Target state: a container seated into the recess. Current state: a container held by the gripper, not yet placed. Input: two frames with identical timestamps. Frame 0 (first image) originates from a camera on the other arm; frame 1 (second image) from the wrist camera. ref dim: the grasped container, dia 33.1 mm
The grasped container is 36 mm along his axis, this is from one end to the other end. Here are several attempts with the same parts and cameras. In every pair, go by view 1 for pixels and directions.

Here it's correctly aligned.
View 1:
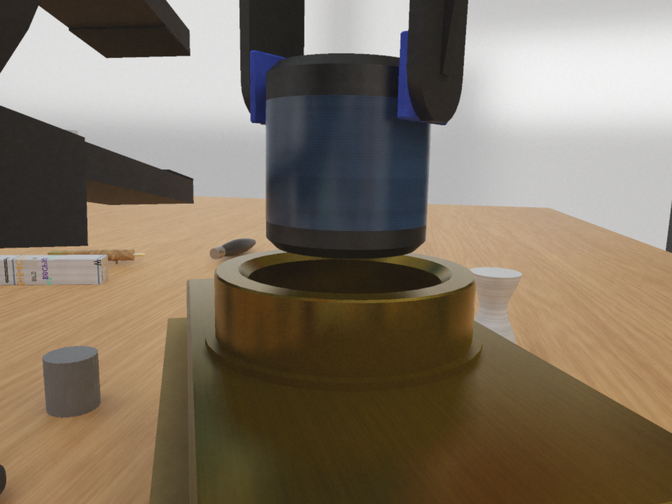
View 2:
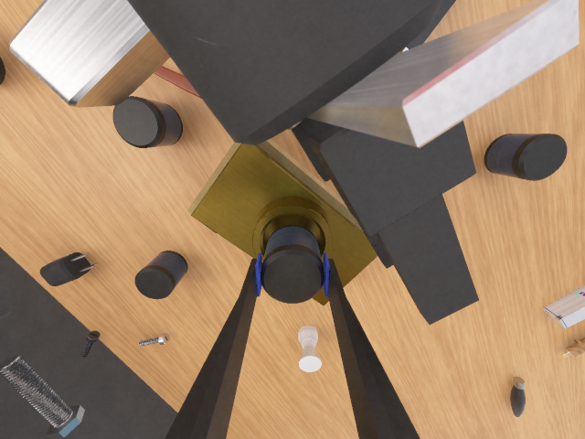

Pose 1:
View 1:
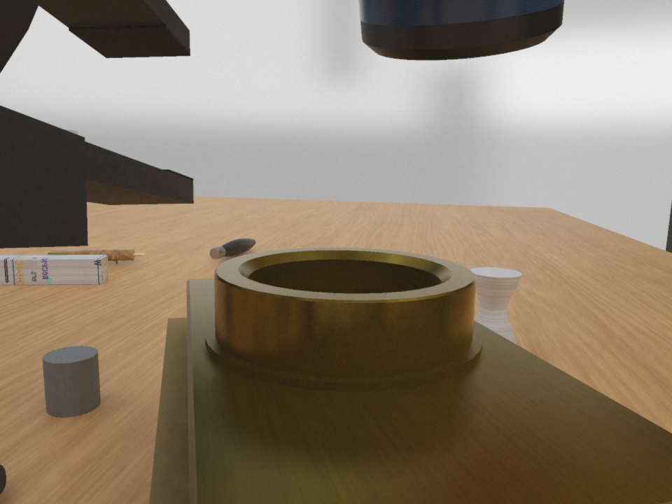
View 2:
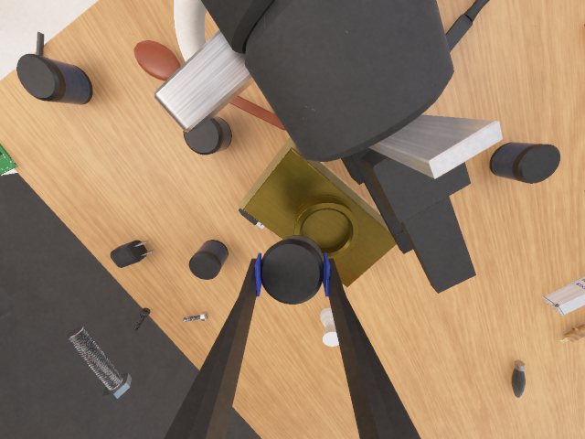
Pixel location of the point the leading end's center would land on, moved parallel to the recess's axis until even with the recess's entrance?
[444, 284]
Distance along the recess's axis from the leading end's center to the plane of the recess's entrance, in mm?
43.0 mm

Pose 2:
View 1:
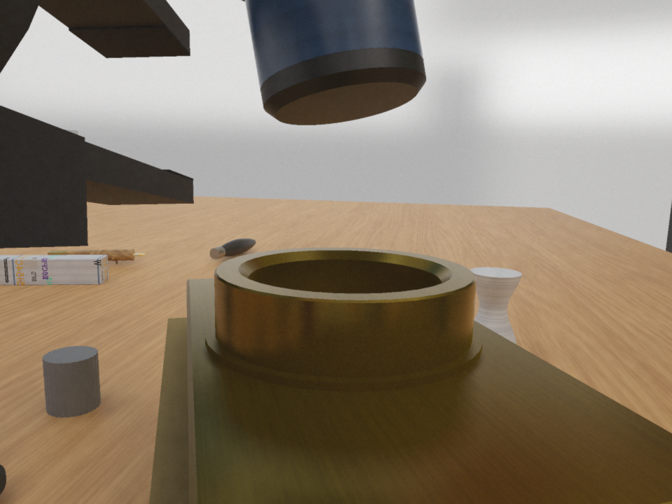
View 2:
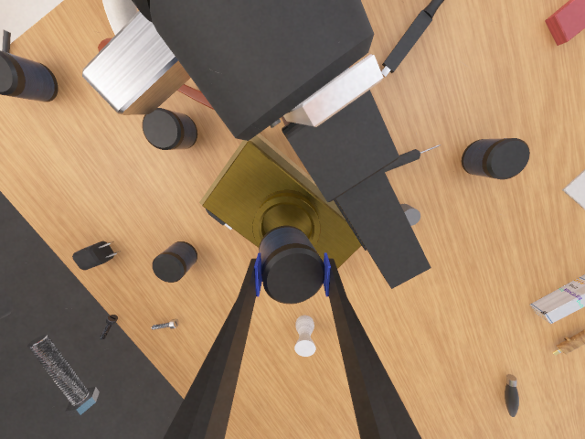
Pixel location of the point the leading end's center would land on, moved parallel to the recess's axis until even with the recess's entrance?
[342, 266]
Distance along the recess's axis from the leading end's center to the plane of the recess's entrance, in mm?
33.1 mm

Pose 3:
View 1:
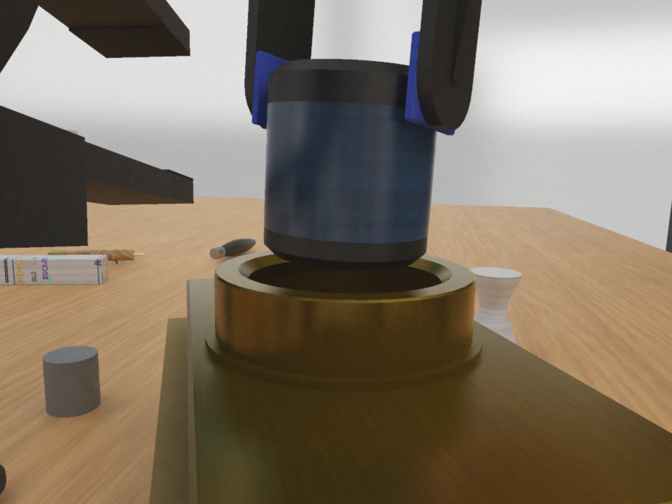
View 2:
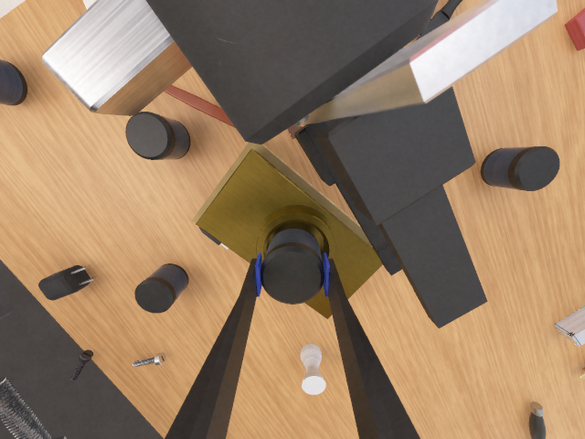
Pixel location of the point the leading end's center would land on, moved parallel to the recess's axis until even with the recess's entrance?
[344, 270]
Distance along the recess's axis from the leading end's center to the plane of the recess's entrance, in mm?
3.4 mm

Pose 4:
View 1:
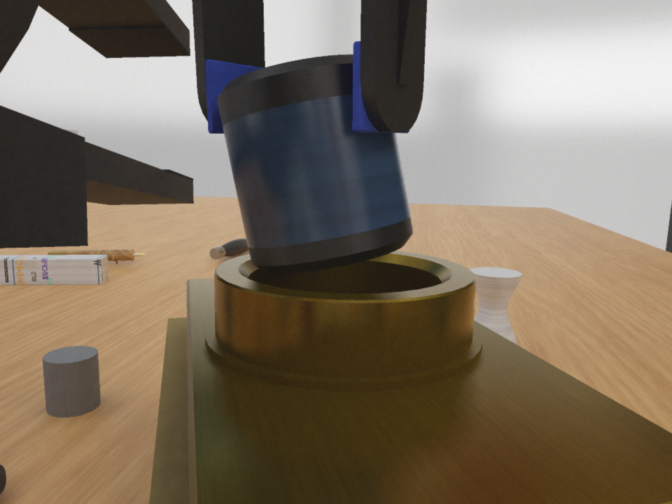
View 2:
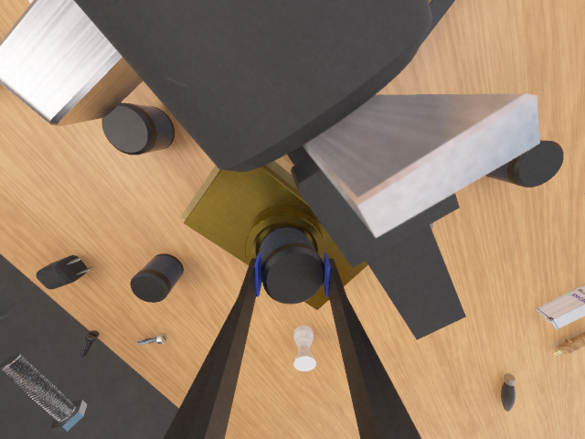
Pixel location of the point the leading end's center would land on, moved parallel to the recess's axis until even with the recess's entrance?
[333, 270]
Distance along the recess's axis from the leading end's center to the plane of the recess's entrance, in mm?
3.1 mm

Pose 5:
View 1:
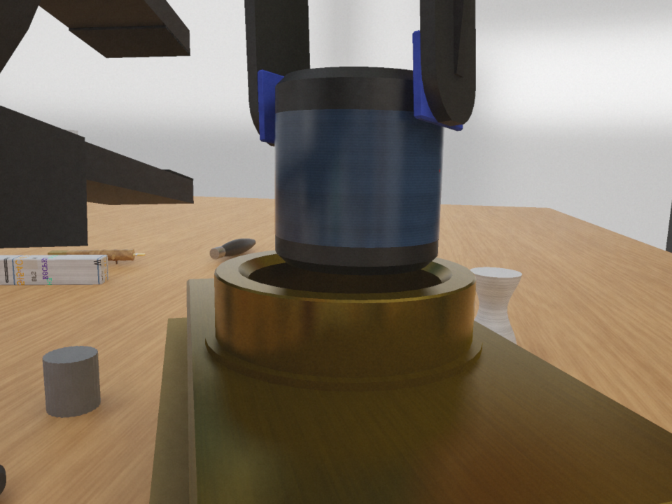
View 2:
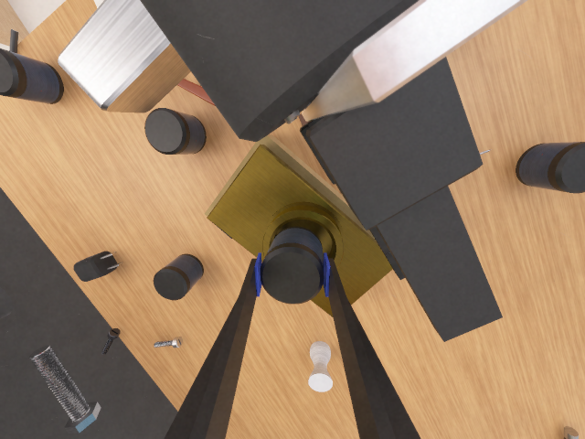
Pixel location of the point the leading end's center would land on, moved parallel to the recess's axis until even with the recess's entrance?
[355, 270]
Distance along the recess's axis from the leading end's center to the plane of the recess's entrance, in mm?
2.1 mm
